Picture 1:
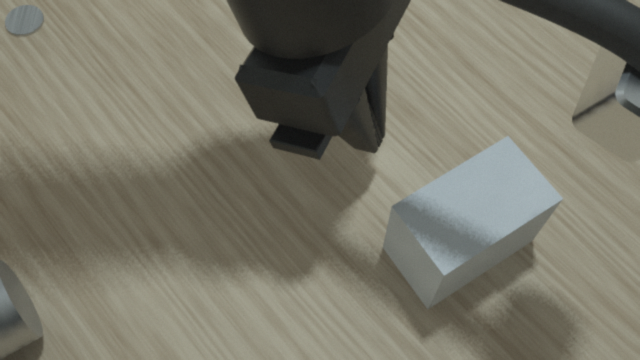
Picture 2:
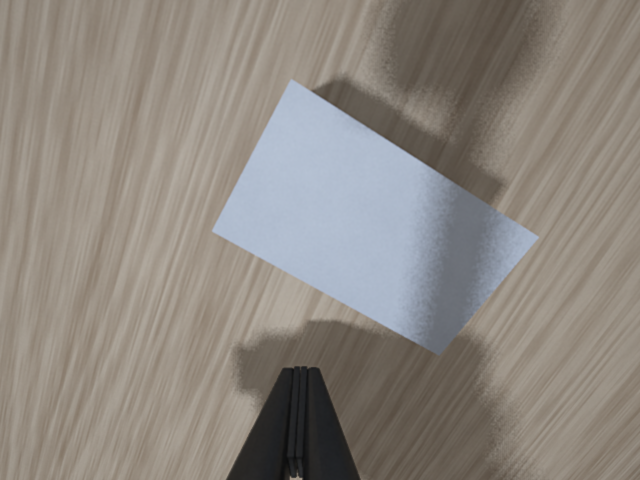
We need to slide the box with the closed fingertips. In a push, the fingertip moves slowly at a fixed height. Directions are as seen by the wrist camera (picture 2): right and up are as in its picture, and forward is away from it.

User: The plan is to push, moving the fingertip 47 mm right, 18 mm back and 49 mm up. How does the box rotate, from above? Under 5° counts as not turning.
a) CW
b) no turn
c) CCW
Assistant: c

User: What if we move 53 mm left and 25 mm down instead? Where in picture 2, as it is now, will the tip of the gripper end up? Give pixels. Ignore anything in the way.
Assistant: [140, 452]

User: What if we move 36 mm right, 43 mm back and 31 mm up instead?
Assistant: [463, 304]

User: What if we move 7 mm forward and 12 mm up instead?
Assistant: [303, 335]
